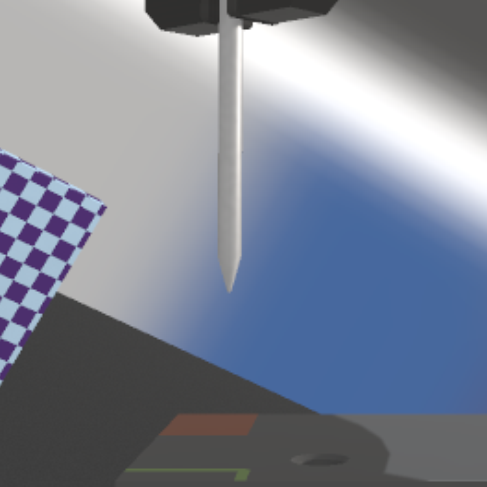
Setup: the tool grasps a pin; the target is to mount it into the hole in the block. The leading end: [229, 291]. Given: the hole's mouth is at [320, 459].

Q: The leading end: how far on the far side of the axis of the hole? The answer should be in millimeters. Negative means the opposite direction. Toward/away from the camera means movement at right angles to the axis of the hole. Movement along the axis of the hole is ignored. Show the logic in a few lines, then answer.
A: Leading end at [229, 291], hole at [320, 459]
Gap along the axis ≈ 12.8 mm
Pushed straight in, it lands at [227, 452]
Its miss has a component of 8.2 px to the far side
Scale that way ≈ 2.55 px/mm
Offset = 8.2 / 2.55 = 3.2 mm
=> 3.2
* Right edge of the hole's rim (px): [345, 459]
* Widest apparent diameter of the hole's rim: 49 px
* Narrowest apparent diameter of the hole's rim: 10 px
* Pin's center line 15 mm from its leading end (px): [230, 109]
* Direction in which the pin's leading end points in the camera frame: [0.00, 1.00, -0.03]
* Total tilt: 5°
